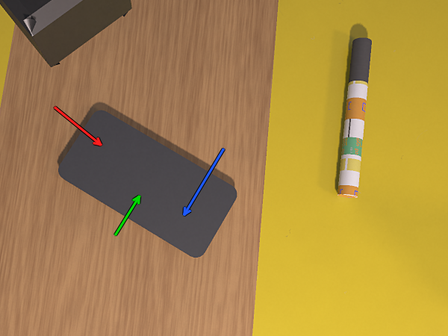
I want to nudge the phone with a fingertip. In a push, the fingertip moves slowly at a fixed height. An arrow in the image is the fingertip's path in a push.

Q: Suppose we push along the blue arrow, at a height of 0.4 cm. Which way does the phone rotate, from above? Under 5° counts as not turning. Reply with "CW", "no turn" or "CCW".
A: CW
